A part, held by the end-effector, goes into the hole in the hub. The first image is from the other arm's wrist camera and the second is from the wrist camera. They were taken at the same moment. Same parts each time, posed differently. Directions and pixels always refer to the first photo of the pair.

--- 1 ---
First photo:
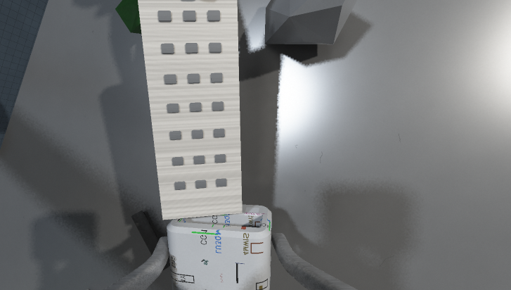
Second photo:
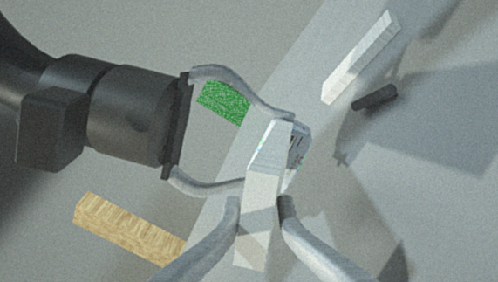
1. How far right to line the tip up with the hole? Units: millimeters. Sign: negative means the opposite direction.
8.8
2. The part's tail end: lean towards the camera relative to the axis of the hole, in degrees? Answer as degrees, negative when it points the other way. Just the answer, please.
1

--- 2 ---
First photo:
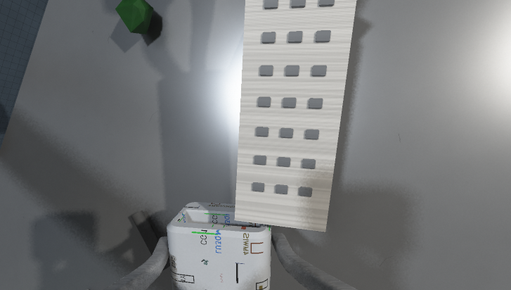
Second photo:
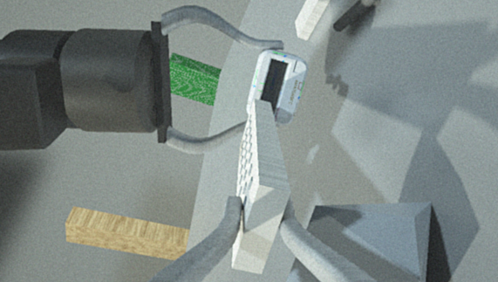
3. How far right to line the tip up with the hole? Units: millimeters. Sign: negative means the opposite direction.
-28.6
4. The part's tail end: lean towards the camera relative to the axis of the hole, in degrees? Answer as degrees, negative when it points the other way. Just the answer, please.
-2

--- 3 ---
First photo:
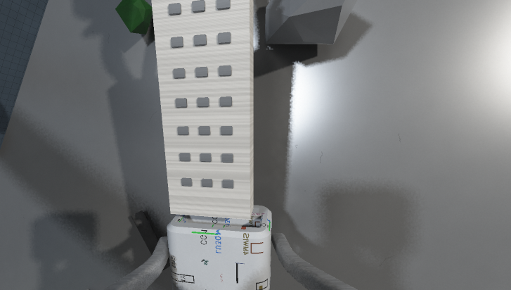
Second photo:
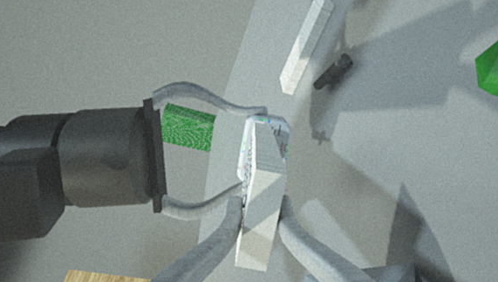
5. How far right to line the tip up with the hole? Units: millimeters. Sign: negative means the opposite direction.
3.8
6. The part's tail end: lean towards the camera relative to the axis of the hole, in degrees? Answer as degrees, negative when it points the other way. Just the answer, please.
1

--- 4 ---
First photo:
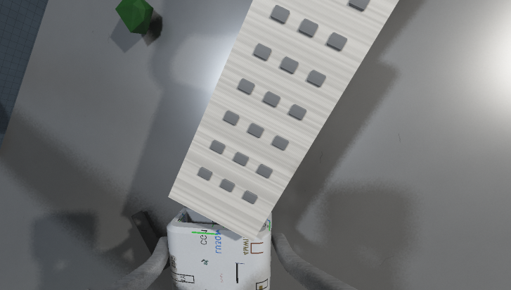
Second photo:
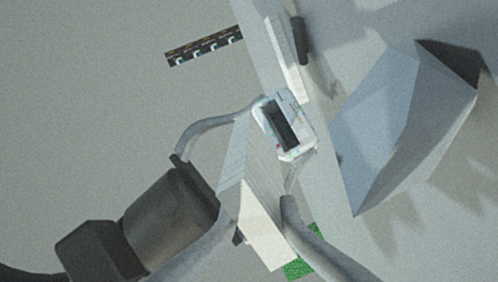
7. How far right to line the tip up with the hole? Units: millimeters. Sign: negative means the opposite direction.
3.0
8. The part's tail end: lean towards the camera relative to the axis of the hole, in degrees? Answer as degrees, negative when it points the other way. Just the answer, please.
8

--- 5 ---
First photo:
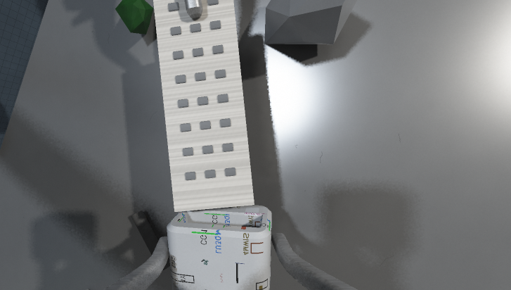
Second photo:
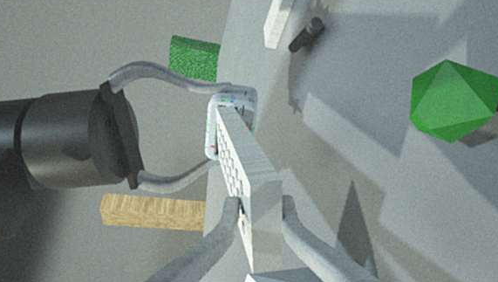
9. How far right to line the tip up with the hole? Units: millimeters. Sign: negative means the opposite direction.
2.2
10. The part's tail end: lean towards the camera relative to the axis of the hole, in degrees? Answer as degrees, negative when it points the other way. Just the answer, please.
-15

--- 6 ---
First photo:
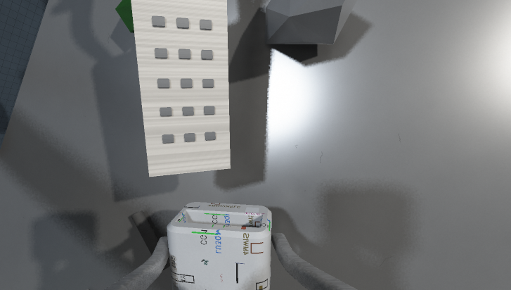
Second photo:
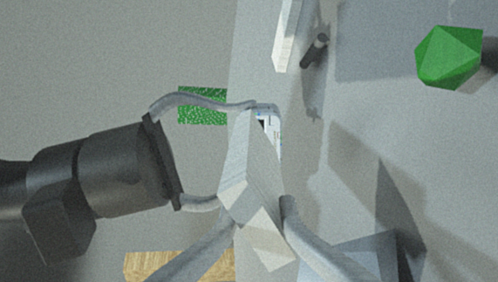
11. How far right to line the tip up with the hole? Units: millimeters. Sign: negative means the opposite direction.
14.4
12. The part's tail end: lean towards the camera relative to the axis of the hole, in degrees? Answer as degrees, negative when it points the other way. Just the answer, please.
0
